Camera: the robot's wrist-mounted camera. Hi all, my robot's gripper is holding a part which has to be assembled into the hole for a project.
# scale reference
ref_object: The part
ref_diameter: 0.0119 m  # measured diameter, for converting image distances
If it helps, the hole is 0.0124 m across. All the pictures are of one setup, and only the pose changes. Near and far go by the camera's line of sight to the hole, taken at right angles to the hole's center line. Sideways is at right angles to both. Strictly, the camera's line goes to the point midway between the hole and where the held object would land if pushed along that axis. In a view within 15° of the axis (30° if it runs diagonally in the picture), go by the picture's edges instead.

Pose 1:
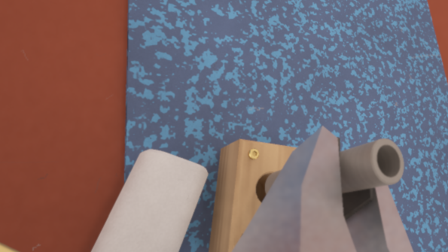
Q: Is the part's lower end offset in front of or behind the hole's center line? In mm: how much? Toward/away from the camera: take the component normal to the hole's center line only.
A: 0.0 mm

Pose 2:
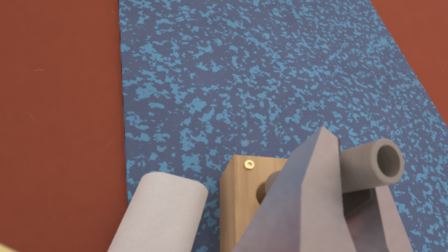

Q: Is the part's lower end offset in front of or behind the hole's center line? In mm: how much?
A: in front, 1.5 mm

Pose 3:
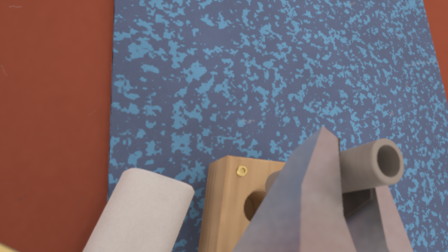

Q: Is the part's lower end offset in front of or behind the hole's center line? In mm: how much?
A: behind, 5.2 mm

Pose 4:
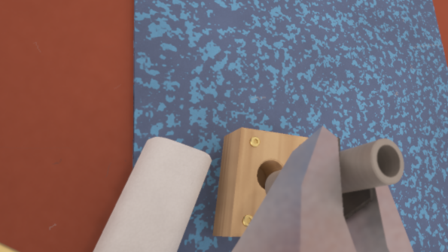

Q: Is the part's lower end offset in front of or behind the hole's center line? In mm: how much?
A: in front, 3.3 mm

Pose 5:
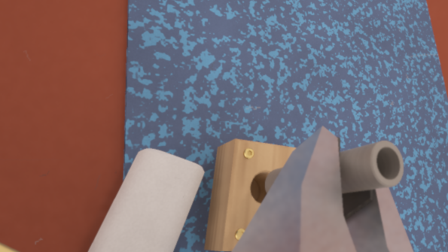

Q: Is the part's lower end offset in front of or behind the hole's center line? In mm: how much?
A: in front, 0.2 mm

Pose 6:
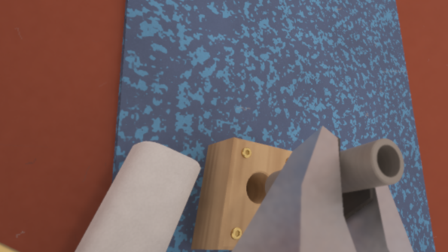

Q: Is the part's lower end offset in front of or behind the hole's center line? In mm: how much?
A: in front, 1.7 mm

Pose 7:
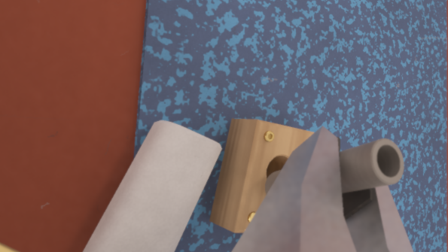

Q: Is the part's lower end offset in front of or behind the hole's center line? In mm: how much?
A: in front, 2.5 mm

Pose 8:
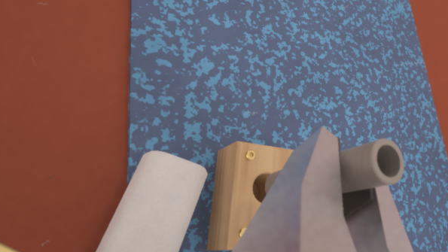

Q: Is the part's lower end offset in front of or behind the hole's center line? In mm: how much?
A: in front, 4.0 mm
